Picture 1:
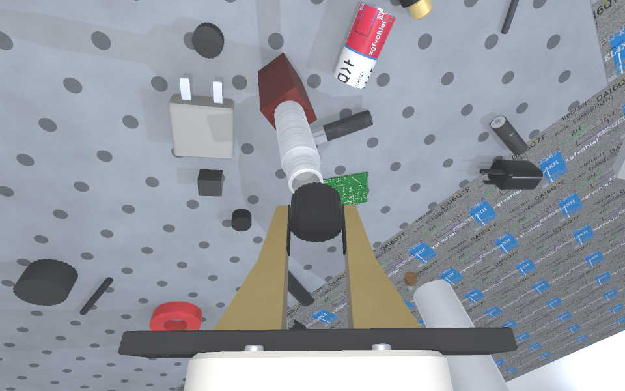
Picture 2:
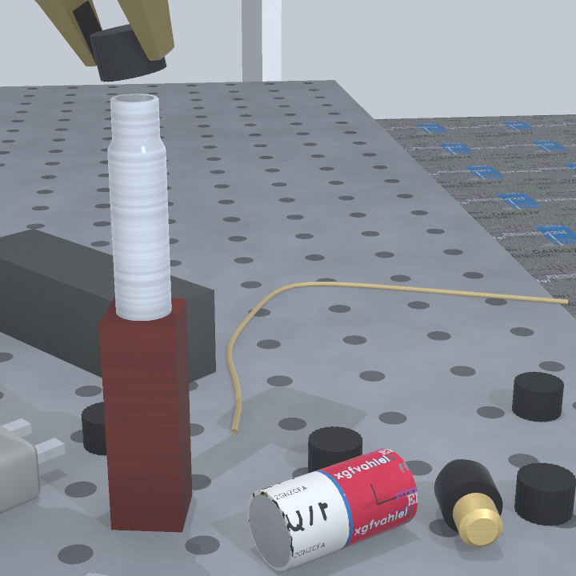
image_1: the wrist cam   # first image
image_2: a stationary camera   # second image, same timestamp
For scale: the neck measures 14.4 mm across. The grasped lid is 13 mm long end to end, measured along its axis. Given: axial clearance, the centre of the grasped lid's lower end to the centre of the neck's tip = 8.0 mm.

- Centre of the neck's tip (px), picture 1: (306, 183)
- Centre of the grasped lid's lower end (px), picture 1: (316, 200)
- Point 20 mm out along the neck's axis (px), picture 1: (314, 216)
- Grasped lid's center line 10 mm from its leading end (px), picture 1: (316, 219)
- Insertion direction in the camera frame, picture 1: [-0.17, -0.62, 0.77]
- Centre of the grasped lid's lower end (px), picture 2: (133, 73)
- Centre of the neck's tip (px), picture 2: (134, 98)
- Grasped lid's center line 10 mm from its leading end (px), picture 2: (125, 39)
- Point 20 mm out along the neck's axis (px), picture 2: (131, 30)
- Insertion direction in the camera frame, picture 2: [0.00, 0.94, 0.35]
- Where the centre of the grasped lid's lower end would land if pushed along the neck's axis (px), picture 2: (134, 100)
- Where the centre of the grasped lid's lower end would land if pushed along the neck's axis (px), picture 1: (312, 188)
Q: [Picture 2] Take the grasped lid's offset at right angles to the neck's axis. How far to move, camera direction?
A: 3.9 mm away from the camera.
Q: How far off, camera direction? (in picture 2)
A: 3.9 mm too close to the camera.
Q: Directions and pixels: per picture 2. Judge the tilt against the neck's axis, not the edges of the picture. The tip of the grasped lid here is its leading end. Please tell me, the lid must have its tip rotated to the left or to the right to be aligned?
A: To the left.
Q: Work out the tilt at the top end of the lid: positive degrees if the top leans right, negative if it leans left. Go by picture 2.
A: -11°
